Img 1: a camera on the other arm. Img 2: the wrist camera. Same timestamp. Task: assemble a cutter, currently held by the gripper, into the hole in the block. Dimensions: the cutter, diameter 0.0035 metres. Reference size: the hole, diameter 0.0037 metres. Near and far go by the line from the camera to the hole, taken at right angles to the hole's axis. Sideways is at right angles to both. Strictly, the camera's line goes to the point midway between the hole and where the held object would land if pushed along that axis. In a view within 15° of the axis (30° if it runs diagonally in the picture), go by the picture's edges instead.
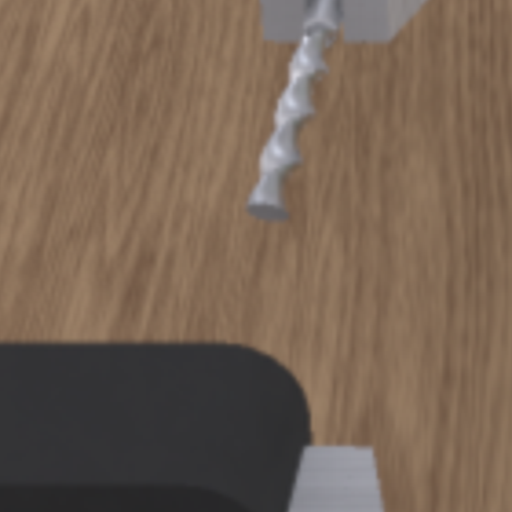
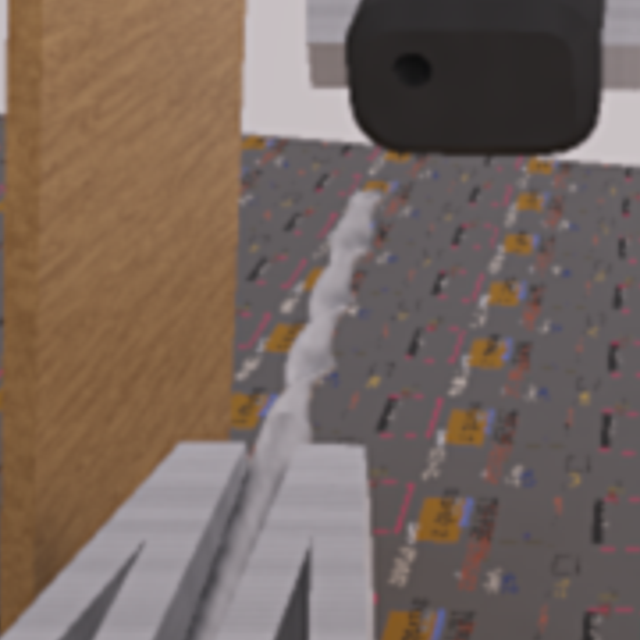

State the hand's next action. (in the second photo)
It's lined up and straight, so slide it straight in.
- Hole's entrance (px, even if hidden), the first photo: [212, 404]
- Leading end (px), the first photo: [267, 212]
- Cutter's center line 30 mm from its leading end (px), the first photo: [315, 48]
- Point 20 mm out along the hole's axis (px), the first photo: [257, 250]
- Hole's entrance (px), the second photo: [412, 70]
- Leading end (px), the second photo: [368, 198]
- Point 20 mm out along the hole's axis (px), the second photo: [379, 168]
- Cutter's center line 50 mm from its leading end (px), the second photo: [230, 597]
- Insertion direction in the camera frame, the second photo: [-0.01, -0.46, 0.89]
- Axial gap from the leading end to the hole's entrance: 25.5 mm
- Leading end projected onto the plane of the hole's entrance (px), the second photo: [412, 69]
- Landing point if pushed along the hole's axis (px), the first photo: [212, 403]
